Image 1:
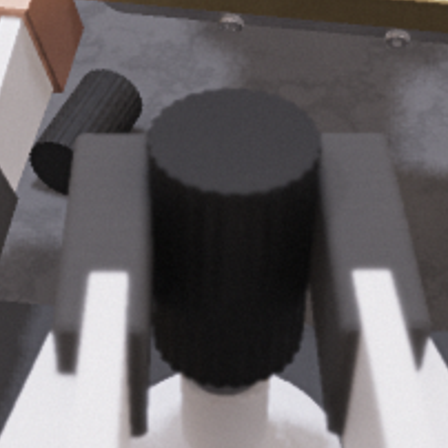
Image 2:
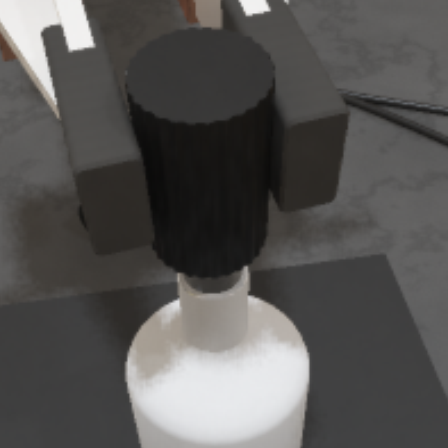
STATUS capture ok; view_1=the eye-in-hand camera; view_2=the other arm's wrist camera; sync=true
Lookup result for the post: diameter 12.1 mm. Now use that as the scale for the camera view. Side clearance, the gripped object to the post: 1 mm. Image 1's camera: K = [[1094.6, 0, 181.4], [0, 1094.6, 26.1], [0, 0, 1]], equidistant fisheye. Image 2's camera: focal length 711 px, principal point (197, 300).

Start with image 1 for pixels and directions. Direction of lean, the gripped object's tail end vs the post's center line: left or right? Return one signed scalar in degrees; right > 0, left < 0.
1
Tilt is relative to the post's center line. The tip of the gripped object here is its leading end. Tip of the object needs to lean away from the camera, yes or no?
Yes
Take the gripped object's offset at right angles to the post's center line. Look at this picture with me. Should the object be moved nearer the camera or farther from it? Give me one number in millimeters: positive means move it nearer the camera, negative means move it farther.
-0.8 mm
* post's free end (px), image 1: (225, 365)
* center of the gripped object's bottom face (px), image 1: (227, 331)
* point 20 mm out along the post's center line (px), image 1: (226, 268)
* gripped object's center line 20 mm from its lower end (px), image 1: (231, 212)
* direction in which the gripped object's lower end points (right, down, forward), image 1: [0.00, 0.85, 0.53]
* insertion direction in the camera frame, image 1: [0.02, 0.80, 0.60]
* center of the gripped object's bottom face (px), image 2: (208, 231)
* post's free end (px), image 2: (212, 271)
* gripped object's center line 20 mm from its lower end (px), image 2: (203, 137)
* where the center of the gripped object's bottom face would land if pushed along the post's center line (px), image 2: (210, 268)
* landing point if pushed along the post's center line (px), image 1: (226, 370)
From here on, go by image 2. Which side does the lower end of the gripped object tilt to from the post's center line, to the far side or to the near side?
far side
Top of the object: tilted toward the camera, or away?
Toward
